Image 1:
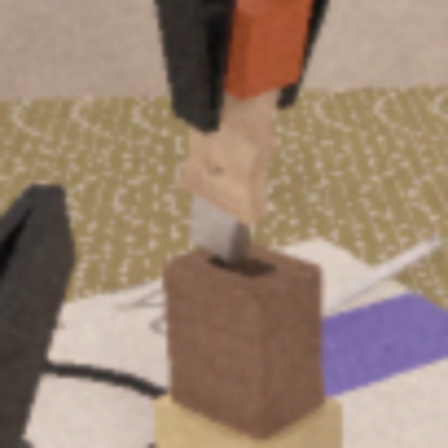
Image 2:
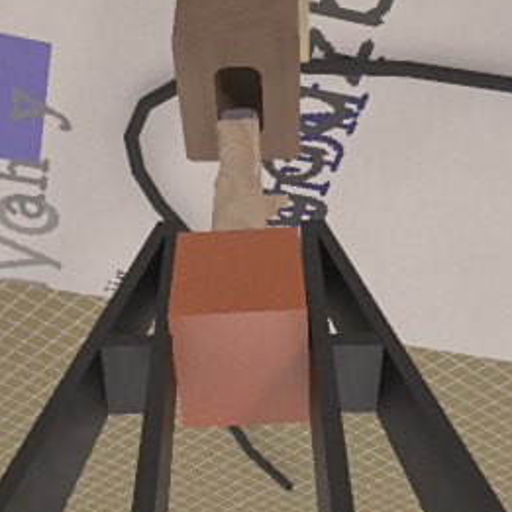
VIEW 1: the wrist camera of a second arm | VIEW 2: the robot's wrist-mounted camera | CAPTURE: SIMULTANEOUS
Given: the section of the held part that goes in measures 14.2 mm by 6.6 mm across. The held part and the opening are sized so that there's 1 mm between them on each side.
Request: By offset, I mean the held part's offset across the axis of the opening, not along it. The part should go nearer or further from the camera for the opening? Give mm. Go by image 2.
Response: Nearer, 7.1 mm.
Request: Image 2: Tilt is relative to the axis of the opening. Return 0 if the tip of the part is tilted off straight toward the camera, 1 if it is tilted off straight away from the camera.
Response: 1
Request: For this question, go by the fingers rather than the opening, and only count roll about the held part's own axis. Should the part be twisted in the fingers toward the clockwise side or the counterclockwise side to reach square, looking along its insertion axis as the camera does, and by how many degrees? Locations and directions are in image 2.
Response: the clockwise side, 4 degrees
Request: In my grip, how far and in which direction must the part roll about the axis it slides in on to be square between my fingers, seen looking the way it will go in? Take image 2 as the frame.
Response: 4° clockwise
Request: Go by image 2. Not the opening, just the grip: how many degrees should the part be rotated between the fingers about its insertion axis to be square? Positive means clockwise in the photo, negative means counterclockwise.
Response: 4°
